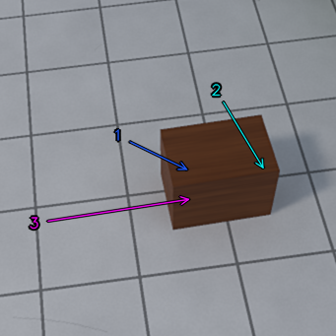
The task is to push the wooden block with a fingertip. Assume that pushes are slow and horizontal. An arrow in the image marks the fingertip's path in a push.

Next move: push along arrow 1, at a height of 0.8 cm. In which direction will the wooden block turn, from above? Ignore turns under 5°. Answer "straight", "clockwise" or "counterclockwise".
counterclockwise
